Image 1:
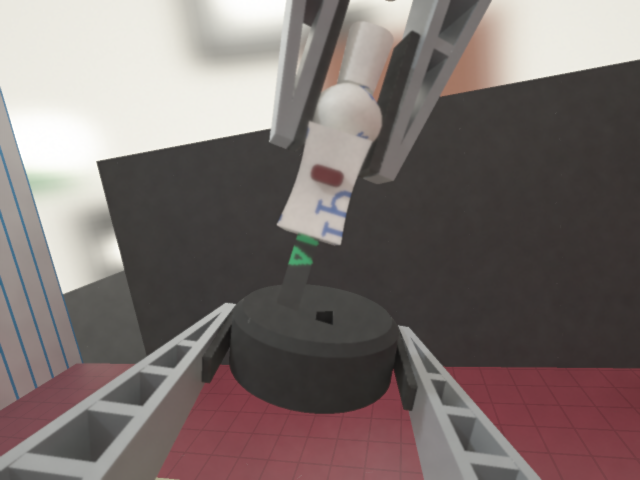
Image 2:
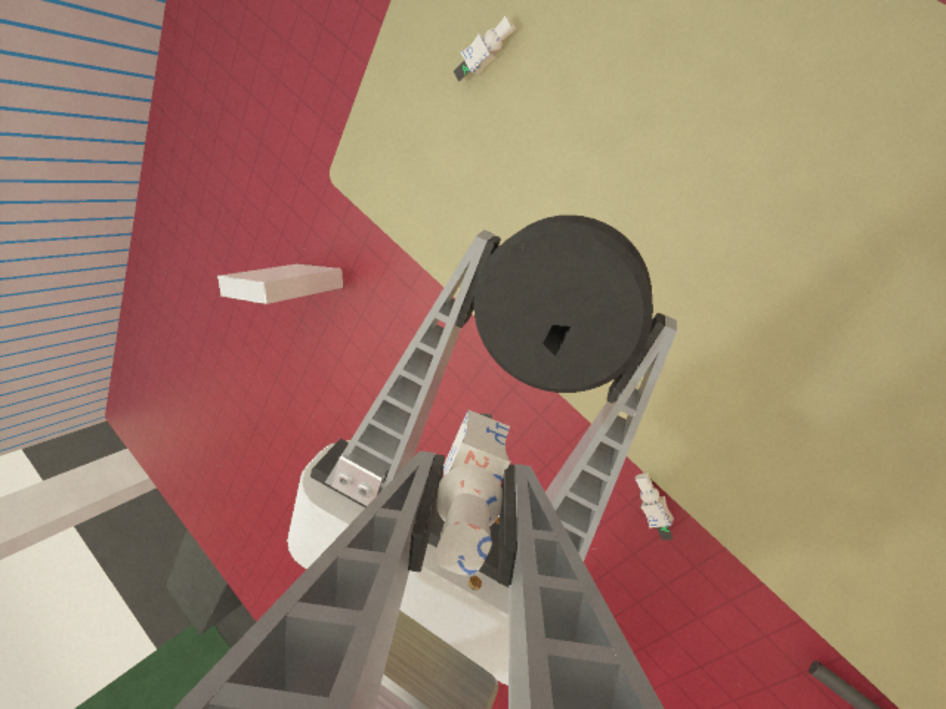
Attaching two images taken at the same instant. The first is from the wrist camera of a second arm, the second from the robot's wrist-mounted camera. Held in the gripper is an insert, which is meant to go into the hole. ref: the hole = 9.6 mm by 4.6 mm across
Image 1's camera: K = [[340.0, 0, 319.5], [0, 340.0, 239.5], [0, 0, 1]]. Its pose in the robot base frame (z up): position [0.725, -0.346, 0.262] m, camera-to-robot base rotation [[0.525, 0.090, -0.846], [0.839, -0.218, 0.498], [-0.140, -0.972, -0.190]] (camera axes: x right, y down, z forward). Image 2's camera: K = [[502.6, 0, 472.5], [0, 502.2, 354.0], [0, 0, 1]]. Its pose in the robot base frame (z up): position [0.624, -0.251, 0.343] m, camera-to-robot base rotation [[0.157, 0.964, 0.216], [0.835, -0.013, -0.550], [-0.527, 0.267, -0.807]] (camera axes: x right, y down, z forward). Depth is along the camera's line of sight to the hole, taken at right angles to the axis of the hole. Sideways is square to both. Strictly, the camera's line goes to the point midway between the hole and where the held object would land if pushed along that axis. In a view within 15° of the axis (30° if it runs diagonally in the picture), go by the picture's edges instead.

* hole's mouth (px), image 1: [324, 316]
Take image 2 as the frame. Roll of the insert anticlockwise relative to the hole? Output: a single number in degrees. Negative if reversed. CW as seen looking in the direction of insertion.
1
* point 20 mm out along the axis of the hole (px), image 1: [334, 242]
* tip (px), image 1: [288, 303]
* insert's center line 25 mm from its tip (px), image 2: [472, 471]
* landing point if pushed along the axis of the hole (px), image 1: [281, 365]
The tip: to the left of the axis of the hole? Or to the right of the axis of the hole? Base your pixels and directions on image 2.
left
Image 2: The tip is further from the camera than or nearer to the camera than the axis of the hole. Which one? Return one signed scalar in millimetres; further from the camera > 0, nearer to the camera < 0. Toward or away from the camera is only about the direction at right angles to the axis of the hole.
27
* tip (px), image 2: [479, 424]
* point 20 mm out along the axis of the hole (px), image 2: [541, 368]
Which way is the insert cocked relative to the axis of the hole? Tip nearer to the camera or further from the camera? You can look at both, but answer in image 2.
further
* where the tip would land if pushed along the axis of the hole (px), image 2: [491, 403]
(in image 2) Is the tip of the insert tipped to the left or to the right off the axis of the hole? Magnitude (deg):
10° left
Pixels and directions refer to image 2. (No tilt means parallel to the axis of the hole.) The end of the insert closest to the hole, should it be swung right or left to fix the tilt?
It should be swung right.
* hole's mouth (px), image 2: [555, 338]
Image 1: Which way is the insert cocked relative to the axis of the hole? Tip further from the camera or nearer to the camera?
nearer
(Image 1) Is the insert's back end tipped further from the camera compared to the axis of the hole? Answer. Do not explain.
yes
